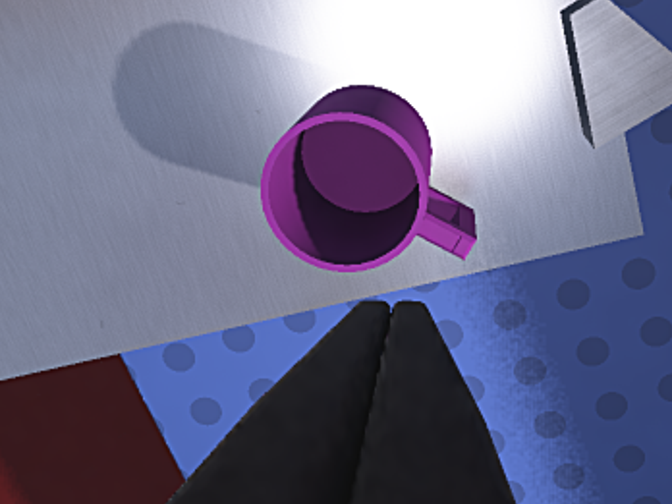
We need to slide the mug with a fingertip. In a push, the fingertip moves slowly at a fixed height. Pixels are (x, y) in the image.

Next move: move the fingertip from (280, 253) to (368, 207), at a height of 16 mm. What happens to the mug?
It slides, and turns counterclockwise by about 25° (seen from above).
